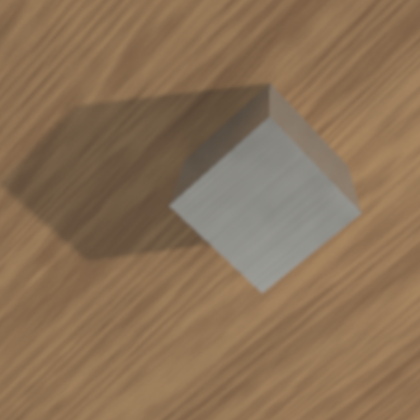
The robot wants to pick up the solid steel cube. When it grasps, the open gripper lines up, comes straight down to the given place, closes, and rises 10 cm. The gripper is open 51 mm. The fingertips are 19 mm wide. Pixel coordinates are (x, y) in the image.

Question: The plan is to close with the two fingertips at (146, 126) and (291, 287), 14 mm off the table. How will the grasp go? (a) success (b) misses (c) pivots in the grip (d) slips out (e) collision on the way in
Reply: a
